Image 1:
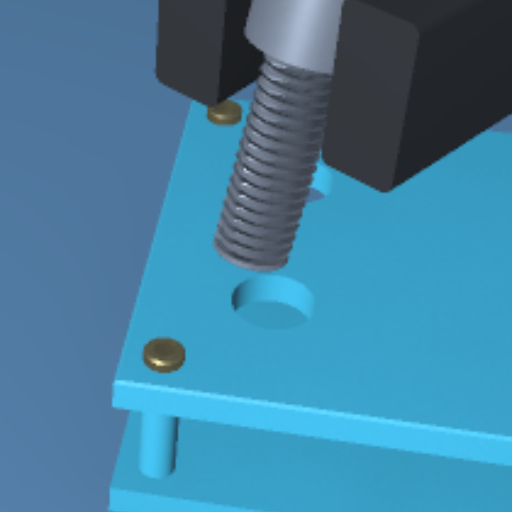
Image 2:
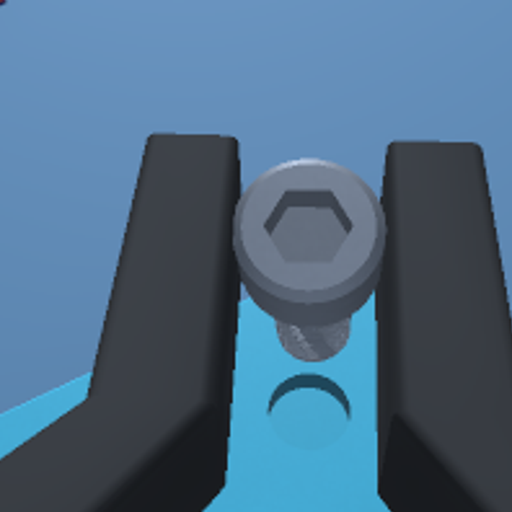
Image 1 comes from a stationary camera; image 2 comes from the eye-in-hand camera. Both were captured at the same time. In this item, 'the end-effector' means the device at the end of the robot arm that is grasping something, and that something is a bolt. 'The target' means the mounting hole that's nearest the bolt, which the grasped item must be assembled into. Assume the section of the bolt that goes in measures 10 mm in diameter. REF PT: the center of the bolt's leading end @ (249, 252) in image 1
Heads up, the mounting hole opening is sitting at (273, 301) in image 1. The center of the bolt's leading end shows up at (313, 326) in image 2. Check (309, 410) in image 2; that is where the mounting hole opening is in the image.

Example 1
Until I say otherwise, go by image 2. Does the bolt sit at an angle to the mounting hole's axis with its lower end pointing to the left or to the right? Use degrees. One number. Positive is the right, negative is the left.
1
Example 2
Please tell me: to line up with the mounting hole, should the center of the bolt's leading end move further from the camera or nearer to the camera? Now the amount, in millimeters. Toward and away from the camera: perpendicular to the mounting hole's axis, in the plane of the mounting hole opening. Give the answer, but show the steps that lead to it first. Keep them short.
Image 2: lower end at (313, 326), mounting hole at (309, 410)
Image 1: lower end at (249, 252), mounting hole at (273, 301)
Let g be the gap along the axis, d the offset away from image 2's camera, and s the offset to the right in image 2
s ≈ 0.1 mm
In image 2 it looks 10.9 mm out along the axis: 0.42 g + 0.91 d = 10.9
In image 1 it looks 5.7 mm out along the axis: 0.77 g - 0.53 d + 0.35 s = 5.7
Solving: g = 11.8 mm, d = 6.5 mm
Answer: Nearer, 6.5 mm
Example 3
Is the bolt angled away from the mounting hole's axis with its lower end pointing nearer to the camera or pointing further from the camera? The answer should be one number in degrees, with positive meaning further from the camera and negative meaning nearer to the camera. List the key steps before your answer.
If it were straight, the bolt would be seen about 29° from end-on
It's seen about 15° from end-on
Its back end leans 29 - 15 = 14° nearer to the camera, so its lower end points further from the camera
Answer: 14
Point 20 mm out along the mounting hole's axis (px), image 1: (289, 177)
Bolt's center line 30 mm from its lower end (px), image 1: (315, 26)
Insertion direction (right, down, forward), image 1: [-0.02, 0.72, 0.69]
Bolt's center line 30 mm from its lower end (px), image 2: (309, 250)
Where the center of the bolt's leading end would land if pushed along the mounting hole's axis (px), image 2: (311, 367)
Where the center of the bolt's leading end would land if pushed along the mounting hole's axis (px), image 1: (242, 324)
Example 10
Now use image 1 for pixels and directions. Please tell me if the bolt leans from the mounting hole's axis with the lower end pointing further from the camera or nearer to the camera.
Nearer
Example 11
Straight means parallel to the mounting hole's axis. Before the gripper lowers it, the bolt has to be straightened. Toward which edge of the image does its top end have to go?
Left
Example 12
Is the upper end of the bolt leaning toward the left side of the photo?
No
